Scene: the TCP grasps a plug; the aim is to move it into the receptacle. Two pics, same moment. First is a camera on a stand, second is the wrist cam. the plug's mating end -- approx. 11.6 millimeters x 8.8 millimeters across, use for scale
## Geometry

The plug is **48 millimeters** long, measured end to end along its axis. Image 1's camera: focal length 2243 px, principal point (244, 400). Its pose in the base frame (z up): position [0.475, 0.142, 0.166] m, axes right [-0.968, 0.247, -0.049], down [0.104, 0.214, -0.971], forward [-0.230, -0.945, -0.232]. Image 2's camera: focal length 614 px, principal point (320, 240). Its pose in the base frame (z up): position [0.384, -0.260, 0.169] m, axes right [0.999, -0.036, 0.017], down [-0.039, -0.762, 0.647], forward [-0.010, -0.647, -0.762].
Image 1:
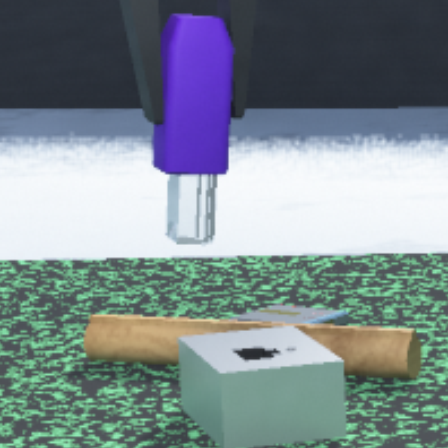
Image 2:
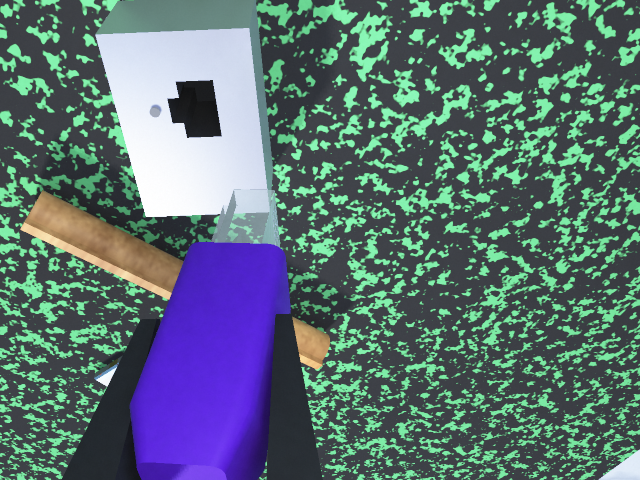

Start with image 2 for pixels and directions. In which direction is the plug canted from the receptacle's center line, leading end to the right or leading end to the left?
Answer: right
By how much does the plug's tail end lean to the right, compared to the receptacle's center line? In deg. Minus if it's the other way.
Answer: -6
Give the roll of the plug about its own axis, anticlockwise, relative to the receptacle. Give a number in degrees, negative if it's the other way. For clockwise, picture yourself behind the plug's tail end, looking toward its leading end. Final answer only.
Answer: 0
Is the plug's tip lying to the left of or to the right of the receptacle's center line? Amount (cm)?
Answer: right, 1.34 cm
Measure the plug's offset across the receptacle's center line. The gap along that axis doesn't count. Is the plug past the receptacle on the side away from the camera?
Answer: Yes
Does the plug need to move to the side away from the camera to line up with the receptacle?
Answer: No
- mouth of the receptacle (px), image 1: (253, 353)
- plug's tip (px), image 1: (186, 240)
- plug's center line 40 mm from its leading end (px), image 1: (194, 52)
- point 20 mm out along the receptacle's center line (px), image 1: (249, 262)
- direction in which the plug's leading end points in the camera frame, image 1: [-0.05, 0.98, 0.21]
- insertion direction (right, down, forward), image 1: [0.05, 0.97, 0.23]
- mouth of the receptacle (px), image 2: (199, 109)
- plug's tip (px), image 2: (258, 217)
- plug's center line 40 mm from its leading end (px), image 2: (203, 427)
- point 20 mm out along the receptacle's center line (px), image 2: (183, 168)
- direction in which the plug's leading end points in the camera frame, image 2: [0.08, -0.64, 0.76]
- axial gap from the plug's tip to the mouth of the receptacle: 2.46 cm
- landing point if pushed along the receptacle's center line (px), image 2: (265, 139)
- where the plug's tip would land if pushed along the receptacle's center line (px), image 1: (192, 352)
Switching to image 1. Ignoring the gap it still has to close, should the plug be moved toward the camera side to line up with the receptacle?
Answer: Yes
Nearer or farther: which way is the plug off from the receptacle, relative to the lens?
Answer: Farther
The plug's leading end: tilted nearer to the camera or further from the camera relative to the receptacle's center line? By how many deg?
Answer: nearer, 1 degree
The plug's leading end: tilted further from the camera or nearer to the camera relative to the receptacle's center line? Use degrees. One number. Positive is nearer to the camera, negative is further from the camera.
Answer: 1
